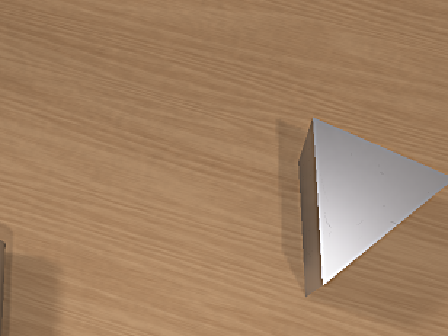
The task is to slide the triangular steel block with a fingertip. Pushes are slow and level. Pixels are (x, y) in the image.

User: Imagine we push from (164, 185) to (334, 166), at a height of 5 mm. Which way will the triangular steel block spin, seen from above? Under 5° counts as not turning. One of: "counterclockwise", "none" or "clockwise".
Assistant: clockwise
